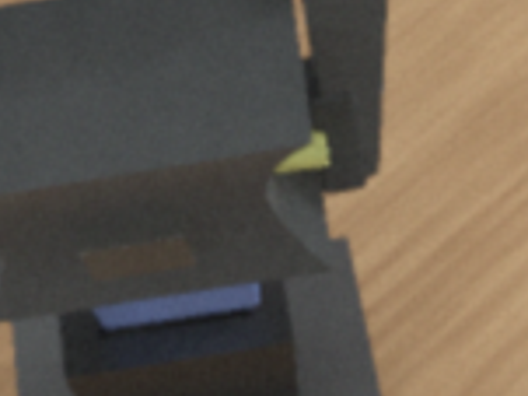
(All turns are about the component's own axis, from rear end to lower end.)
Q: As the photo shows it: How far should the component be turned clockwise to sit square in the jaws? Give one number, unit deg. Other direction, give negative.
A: -3
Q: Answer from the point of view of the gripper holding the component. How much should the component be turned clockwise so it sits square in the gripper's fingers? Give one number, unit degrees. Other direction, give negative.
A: -3
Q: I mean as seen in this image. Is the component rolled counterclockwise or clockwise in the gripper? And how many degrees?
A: clockwise, 3°
